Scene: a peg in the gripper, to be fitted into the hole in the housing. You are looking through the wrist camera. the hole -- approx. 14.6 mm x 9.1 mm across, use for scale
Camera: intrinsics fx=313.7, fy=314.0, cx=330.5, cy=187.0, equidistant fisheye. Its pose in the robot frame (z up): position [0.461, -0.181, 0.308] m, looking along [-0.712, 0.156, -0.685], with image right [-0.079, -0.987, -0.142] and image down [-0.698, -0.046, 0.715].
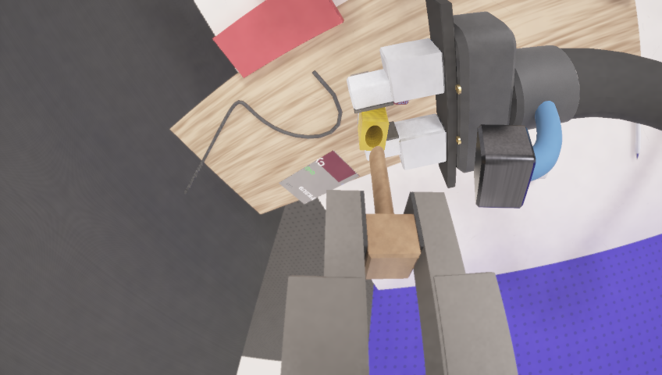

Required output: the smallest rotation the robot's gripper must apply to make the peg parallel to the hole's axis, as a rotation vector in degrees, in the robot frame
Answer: [0, 0, 0]

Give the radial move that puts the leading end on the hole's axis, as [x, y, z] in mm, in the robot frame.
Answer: [0.0, 0.0, 0.0]

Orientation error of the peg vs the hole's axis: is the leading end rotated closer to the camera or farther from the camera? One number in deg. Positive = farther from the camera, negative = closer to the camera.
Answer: 0

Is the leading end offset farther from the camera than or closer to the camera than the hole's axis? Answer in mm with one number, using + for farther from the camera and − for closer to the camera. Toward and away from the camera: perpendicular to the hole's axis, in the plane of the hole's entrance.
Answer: 0.0

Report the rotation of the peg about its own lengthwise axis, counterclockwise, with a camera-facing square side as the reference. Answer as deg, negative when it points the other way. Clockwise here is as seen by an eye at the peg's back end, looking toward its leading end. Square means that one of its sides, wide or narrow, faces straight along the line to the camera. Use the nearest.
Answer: -13

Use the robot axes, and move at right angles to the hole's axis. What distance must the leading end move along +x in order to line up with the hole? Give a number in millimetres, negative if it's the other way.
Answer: 0.0
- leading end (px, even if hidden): [376, 155]
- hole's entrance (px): [374, 136]
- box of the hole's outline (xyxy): [365, 125, 382, 147]
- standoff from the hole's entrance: 14.7 mm
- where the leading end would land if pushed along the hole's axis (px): [374, 136]
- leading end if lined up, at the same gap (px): [376, 155]
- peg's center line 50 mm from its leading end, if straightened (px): [387, 244]
